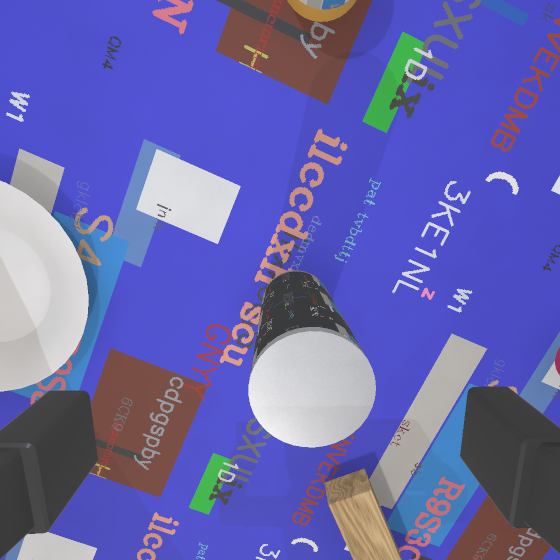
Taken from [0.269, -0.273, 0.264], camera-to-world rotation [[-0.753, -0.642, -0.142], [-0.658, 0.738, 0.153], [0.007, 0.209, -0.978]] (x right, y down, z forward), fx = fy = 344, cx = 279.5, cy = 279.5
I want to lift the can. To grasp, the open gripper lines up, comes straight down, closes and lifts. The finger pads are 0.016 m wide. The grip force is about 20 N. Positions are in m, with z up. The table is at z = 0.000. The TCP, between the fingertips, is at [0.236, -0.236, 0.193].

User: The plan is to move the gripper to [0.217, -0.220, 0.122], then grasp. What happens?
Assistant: It's held firmly, and lifts cleanly.
